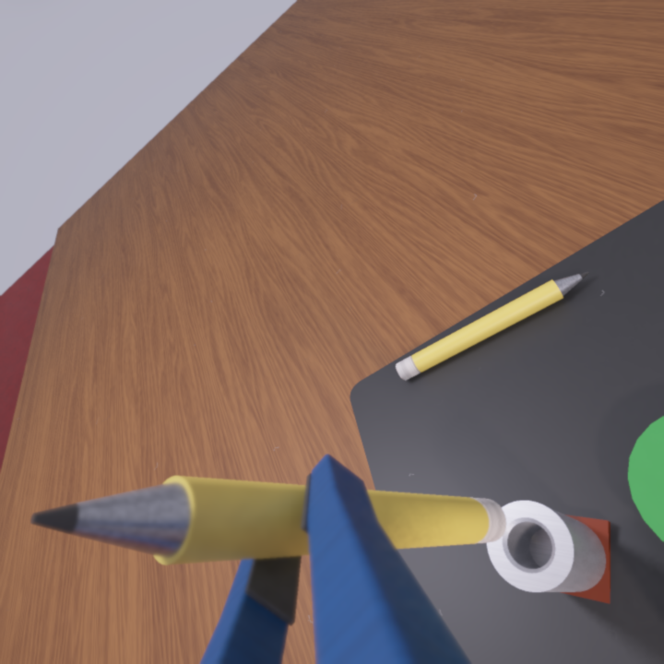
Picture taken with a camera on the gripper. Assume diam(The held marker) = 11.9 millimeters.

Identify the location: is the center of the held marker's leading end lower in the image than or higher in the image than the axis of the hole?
Higher
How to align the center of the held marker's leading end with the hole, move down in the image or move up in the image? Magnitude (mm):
Down, 4 mm
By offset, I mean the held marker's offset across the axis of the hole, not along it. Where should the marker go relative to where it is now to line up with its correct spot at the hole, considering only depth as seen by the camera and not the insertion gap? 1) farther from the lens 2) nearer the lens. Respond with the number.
2
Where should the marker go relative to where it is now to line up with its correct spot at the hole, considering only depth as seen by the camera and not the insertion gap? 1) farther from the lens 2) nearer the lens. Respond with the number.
2
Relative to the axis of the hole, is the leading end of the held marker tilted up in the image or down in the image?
Up
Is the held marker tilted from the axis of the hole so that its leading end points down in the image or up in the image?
Up
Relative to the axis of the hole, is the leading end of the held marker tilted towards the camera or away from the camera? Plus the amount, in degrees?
Towards, 4°
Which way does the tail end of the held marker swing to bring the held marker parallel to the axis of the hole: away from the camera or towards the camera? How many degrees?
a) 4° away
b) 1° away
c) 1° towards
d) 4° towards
d
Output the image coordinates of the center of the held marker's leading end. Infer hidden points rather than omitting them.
[488, 520]
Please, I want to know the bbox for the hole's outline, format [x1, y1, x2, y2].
[506, 521, 551, 568]
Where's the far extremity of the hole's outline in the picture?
[506, 538]
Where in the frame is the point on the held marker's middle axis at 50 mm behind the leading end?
[388, 519]
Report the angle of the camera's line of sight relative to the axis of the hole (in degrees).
16°
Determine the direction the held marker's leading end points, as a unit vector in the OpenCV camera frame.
[0.67, 0.27, 0.69]
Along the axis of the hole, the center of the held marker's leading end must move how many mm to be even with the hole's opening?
35 mm
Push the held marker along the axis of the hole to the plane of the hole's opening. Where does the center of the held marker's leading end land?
[525, 530]
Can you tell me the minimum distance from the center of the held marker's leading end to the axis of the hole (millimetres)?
4 mm
